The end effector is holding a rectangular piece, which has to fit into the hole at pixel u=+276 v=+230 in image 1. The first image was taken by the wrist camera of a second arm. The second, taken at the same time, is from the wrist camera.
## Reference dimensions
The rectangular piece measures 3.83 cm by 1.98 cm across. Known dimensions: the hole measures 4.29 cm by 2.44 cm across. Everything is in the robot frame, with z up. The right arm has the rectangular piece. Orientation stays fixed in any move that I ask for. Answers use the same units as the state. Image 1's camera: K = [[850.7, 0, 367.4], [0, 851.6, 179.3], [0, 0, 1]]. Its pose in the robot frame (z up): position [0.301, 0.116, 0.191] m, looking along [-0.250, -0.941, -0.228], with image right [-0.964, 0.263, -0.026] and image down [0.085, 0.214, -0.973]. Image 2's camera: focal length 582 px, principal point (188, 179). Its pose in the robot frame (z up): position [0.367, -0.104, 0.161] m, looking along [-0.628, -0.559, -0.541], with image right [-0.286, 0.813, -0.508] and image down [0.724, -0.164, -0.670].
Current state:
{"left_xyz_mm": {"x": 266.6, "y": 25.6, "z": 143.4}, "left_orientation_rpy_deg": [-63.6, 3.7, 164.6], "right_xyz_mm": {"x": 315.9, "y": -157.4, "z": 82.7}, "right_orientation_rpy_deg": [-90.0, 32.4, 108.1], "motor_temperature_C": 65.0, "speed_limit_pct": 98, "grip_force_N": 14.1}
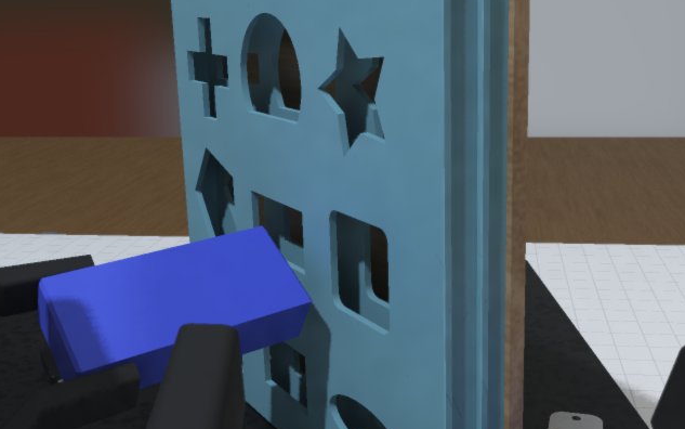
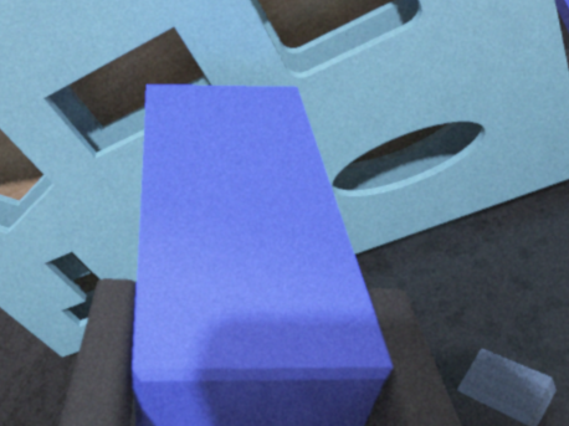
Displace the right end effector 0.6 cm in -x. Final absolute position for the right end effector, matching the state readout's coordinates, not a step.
{"x": 309.9, "y": -157.4, "z": 82.7}
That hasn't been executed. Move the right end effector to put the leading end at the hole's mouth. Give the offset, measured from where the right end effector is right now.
{"x": -2.0, "y": -22.8, "z": 12.1}
